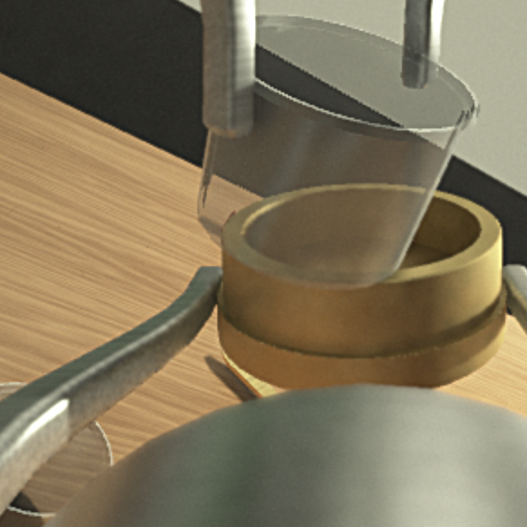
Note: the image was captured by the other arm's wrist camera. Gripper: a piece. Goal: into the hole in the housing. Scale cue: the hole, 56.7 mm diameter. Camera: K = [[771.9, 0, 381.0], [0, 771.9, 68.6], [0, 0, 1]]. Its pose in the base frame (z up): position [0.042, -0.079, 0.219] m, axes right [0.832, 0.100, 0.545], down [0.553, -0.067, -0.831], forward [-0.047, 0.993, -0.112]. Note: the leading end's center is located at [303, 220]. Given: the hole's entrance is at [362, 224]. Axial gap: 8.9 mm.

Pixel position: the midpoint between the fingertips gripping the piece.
[338, 106]
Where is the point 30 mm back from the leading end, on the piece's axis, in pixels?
[343, 92]
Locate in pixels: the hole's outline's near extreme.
[367, 272]
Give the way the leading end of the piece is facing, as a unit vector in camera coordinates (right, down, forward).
[-0.29, 0.90, 0.32]
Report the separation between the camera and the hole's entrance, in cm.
18.8 cm
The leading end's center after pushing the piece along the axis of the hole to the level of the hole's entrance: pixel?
[304, 261]
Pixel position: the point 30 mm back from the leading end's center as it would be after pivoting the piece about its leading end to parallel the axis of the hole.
[300, 78]
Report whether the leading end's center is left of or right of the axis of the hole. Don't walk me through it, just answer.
left
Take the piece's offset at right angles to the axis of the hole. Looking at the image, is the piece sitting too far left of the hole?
Yes
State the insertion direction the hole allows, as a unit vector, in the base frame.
[0.54, 0.08, -0.84]
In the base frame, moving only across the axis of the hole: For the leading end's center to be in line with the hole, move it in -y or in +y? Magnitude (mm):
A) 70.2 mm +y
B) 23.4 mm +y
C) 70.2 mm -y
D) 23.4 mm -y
B
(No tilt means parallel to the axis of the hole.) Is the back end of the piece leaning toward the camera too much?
Yes
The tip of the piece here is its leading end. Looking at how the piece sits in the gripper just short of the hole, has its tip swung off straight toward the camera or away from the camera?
Its tip has swung 12° away from the camera.
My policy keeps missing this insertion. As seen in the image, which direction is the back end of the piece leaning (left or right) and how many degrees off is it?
Right, 16 degrees
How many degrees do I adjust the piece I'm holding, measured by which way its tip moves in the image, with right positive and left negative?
16°
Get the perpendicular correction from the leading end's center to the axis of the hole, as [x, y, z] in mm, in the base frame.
[6.8, 23.4, 6.7]
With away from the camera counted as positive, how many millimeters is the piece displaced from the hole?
-21.7 mm
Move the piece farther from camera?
Yes
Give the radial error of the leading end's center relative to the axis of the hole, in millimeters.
25.3 mm
